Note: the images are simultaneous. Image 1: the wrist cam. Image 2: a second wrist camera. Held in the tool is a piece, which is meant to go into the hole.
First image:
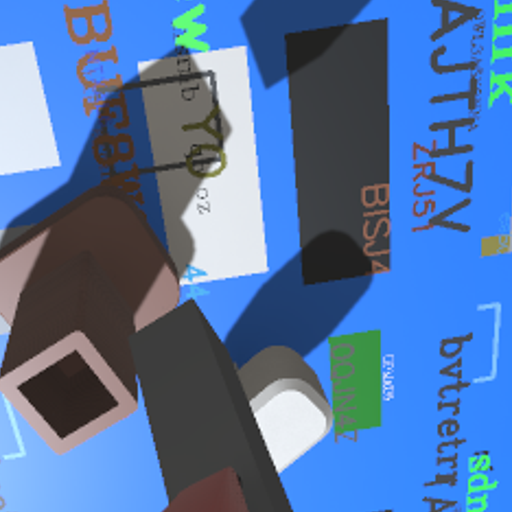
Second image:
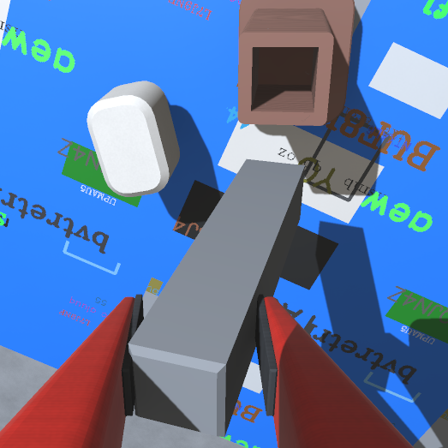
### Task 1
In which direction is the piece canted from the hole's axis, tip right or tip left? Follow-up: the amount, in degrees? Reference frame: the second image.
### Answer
9° right

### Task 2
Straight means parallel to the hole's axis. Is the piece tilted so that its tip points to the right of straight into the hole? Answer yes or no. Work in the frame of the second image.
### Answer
yes

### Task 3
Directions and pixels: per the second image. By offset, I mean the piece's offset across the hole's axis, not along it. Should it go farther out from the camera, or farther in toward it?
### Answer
Farther in toward the camera, 31.3 mm.

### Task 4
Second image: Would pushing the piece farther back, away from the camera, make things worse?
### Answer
Yes

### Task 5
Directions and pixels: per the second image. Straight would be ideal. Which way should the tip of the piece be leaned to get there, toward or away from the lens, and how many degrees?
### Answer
Away from the lens, 2°

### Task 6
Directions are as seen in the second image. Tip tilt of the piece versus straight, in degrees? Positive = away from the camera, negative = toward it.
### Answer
-2°

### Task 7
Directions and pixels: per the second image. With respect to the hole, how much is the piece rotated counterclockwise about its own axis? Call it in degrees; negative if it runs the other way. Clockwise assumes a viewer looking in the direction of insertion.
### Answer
-1
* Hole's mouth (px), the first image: (68, 395)
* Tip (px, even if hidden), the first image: (178, 341)
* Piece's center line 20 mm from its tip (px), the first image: (193, 388)
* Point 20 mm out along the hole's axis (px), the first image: (64, 437)
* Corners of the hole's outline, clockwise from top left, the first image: (15, 387), (76, 349), (119, 404), (61, 439)
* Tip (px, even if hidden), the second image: (274, 187)
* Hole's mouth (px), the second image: (283, 80)
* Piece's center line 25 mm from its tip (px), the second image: (256, 225)
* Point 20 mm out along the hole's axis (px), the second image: (282, 98)
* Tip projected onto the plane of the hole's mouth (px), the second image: (274, 182)
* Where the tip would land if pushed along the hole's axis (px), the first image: (177, 334)

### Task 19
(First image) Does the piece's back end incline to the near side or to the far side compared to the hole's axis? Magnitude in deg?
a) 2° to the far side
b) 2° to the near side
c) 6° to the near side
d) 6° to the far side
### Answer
d

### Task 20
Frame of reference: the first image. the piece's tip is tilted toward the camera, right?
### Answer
yes
